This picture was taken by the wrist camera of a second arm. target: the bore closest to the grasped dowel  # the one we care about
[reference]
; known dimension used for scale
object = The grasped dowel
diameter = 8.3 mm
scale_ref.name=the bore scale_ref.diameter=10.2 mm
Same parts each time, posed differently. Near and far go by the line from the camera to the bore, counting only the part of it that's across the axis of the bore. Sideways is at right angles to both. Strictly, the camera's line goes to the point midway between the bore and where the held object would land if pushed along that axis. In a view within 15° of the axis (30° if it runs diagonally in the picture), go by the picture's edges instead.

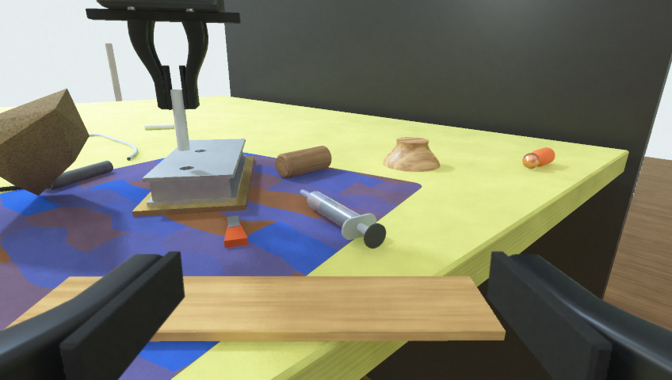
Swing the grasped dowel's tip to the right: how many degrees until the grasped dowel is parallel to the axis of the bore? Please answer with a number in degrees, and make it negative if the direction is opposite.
1
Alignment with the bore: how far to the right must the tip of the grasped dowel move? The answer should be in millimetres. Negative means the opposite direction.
0.2

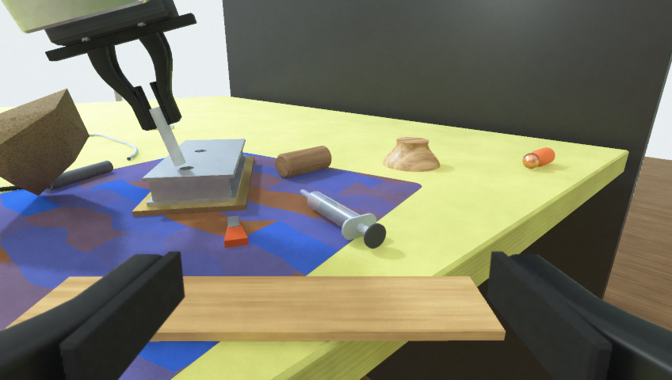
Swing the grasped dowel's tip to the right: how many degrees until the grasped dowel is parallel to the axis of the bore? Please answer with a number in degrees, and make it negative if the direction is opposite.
-15
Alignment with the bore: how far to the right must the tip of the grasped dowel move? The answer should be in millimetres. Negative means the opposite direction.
3.9

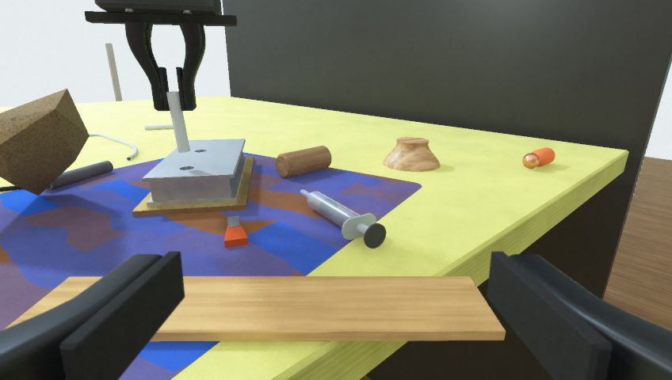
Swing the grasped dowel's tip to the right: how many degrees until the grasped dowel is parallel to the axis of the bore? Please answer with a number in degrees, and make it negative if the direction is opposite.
-3
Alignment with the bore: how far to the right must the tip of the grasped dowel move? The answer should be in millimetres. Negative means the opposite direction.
0.1

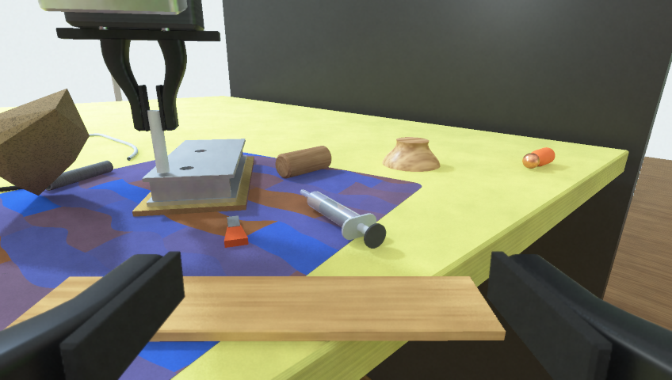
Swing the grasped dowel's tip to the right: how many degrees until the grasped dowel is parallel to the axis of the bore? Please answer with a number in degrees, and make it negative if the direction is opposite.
0
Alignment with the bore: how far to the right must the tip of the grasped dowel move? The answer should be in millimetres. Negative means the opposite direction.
15.7

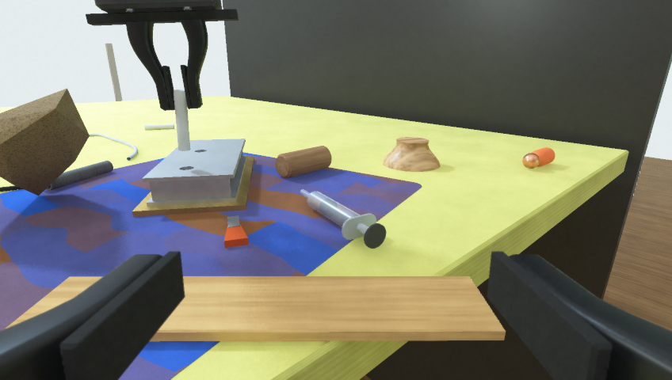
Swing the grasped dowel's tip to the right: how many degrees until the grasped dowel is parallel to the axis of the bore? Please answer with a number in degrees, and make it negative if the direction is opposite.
3
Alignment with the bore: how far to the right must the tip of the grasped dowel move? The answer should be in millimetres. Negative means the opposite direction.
-0.1

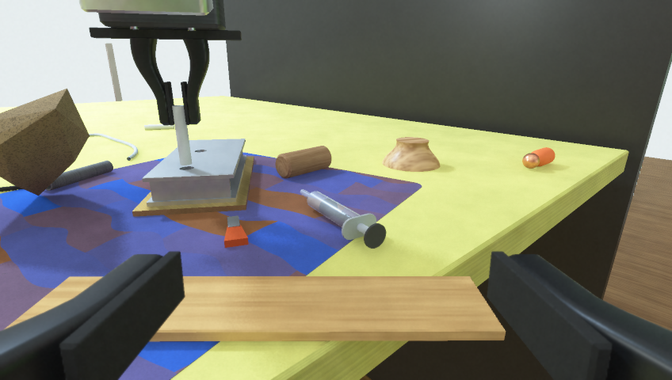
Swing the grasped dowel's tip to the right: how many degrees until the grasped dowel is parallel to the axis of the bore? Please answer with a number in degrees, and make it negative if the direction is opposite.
0
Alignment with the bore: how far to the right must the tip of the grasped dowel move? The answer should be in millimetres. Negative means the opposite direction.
0.0

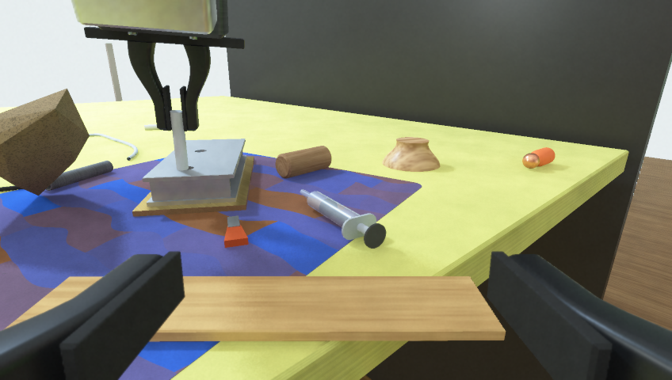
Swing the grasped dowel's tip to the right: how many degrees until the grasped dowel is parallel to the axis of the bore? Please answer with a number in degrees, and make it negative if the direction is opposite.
1
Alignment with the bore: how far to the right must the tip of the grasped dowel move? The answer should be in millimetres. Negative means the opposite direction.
2.8

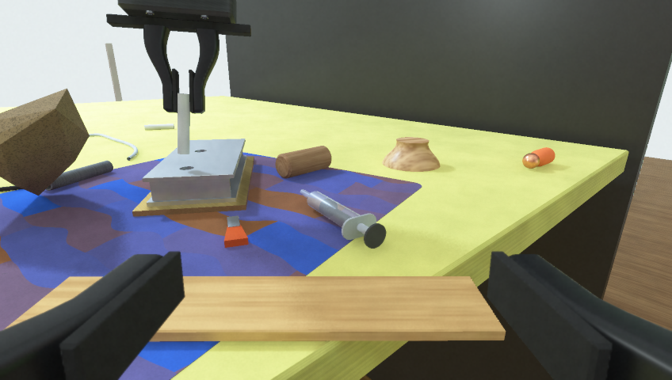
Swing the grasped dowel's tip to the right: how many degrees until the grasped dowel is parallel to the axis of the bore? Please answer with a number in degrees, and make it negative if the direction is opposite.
7
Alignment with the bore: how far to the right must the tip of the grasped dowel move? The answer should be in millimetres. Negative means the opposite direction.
0.8
